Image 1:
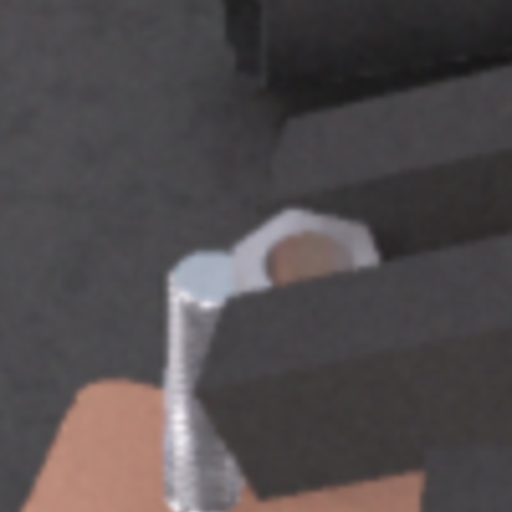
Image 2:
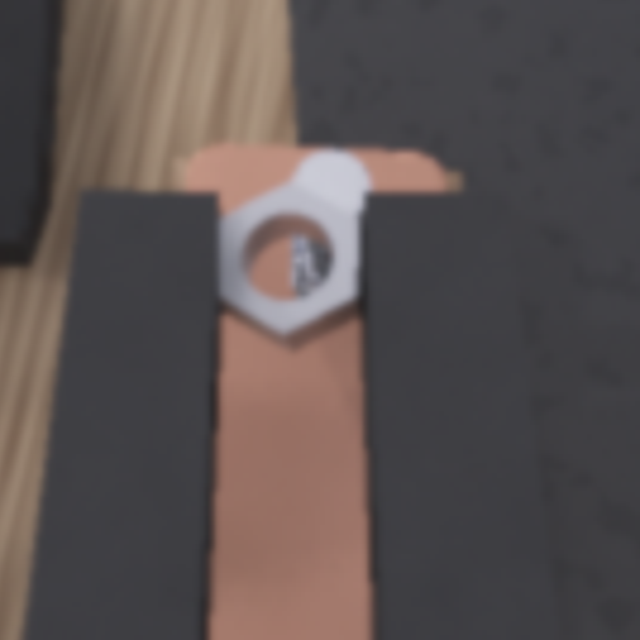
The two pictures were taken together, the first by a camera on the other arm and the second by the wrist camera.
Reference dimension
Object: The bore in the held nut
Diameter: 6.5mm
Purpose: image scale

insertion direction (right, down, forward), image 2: [0.00, 0.40, 0.91]
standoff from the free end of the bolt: 0.7 mm
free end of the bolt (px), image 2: (331, 185)
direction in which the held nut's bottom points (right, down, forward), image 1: [0.03, 0.66, 0.75]
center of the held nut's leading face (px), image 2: (295, 279)
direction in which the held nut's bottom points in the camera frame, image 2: [0.11, 0.40, 0.91]
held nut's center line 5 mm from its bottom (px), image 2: (287, 256)
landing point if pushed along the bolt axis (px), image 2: (295, 282)
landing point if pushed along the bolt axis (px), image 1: (306, 320)
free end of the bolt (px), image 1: (212, 277)
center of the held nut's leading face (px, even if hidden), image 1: (307, 313)
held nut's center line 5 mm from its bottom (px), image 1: (309, 266)
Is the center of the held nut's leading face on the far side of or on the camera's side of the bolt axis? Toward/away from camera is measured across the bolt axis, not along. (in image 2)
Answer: camera's side
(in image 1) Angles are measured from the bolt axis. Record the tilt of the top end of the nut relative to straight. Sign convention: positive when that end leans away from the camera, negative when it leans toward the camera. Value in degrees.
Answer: -6°
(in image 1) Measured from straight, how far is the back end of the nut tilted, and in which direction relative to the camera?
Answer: 6°, toward the camera
